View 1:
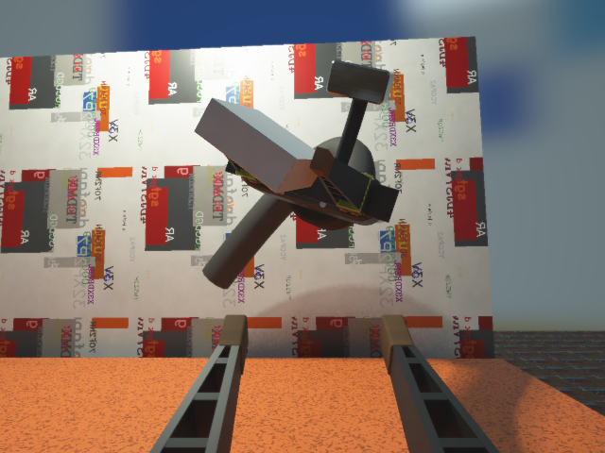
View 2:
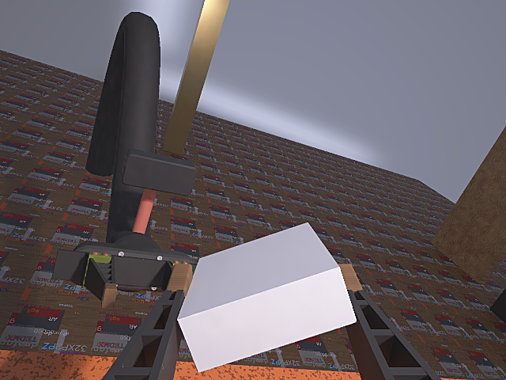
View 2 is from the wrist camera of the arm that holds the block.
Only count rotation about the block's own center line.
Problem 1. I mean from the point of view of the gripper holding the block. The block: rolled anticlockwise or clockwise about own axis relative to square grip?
anticlockwise
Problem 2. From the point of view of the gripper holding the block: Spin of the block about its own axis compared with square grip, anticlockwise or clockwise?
anticlockwise
